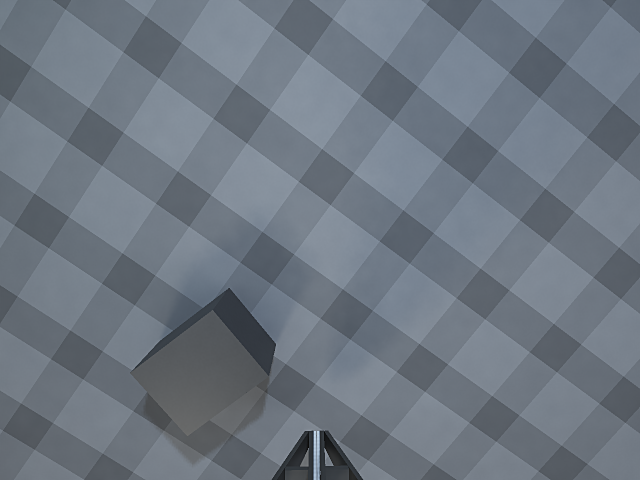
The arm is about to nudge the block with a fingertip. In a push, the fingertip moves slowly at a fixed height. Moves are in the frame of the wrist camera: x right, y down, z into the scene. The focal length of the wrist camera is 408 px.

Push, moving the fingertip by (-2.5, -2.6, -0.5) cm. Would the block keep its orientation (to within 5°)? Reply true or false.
false

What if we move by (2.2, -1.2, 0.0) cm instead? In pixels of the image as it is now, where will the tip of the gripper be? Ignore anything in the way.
(380, 404)
